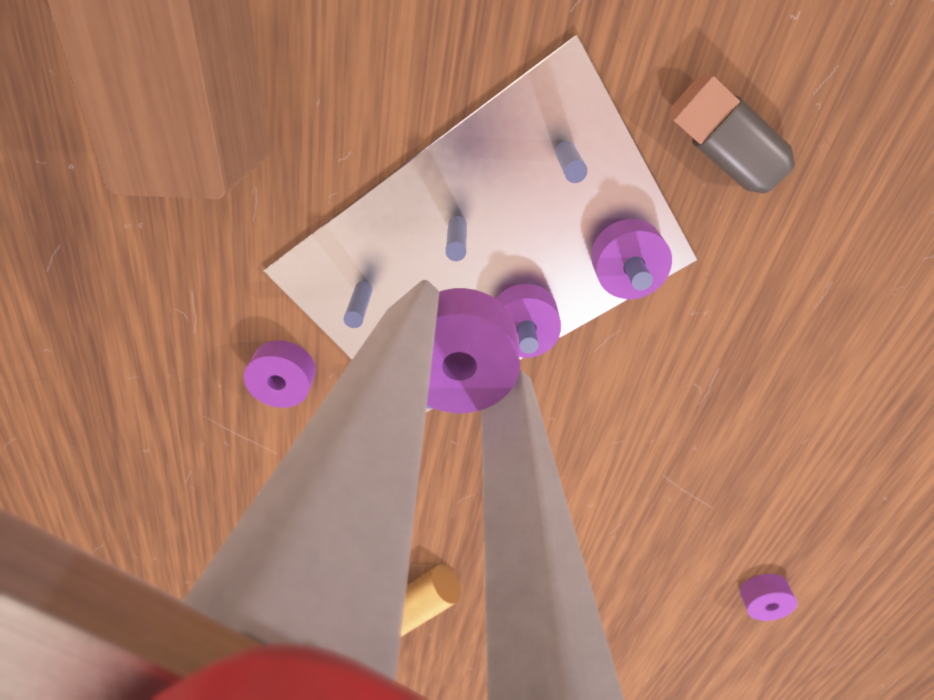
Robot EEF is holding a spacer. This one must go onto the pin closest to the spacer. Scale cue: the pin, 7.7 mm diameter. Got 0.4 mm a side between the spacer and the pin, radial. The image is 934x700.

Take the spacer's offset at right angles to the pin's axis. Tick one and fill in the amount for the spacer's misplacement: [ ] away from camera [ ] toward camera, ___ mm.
Toward camera, 5.4 mm

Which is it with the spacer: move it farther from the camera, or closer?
Move it farther from the camera, 5.4 mm.

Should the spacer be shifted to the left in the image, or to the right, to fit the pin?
It should be shifted to the left.
